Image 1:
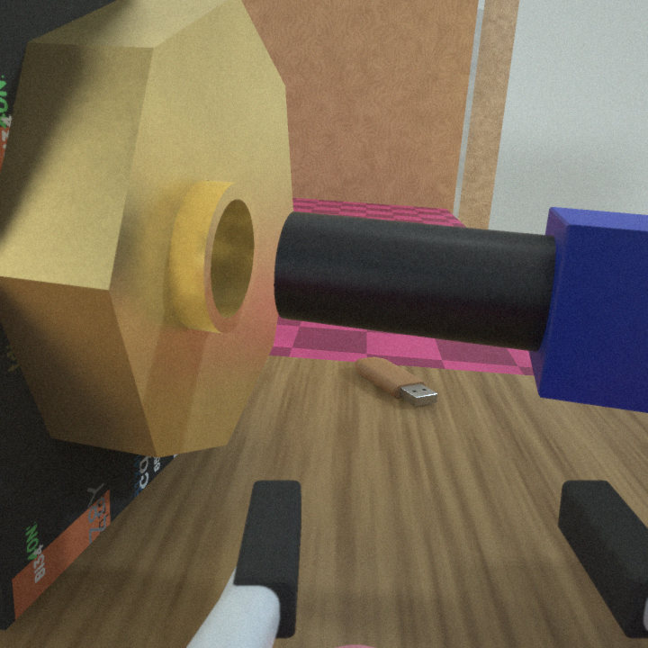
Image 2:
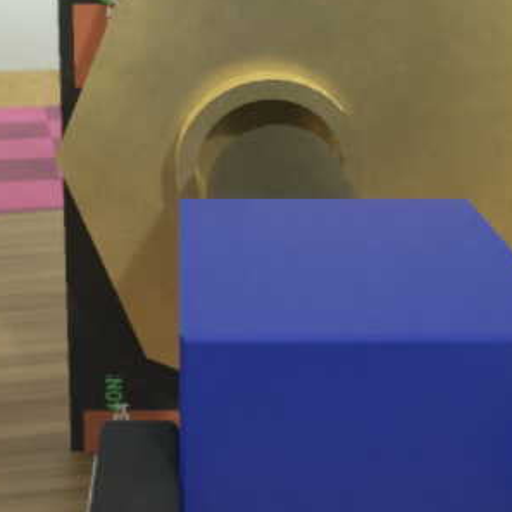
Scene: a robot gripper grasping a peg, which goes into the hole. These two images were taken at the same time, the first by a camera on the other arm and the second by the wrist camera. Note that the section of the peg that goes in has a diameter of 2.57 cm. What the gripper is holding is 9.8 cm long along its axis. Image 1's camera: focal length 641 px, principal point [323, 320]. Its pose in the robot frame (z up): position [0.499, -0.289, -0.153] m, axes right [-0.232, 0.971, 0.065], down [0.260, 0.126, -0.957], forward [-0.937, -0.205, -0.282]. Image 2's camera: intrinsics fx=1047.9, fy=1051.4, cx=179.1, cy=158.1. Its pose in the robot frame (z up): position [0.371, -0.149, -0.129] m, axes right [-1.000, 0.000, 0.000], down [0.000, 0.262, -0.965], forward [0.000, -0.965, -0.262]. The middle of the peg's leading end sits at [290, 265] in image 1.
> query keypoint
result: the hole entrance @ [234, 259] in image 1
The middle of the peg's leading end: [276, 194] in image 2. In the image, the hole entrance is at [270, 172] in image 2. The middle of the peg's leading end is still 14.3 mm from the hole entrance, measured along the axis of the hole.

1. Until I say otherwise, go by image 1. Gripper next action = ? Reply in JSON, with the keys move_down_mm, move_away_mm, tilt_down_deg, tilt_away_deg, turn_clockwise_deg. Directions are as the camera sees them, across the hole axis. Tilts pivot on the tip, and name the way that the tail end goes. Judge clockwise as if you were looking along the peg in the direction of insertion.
{"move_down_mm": 0.0, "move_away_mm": 0.0, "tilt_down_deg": 0, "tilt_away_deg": 0, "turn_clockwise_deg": 0}
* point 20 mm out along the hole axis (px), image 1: [313, 268]
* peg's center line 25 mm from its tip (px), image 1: [394, 277]
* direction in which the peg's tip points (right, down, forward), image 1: [-0.97, -0.13, 0.21]
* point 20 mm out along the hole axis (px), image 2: [279, 204]
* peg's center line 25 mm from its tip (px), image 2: [290, 241]
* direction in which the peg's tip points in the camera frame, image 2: [0.00, -0.26, 0.97]
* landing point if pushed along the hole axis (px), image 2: [270, 172]
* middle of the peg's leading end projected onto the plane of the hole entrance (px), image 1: [234, 259]
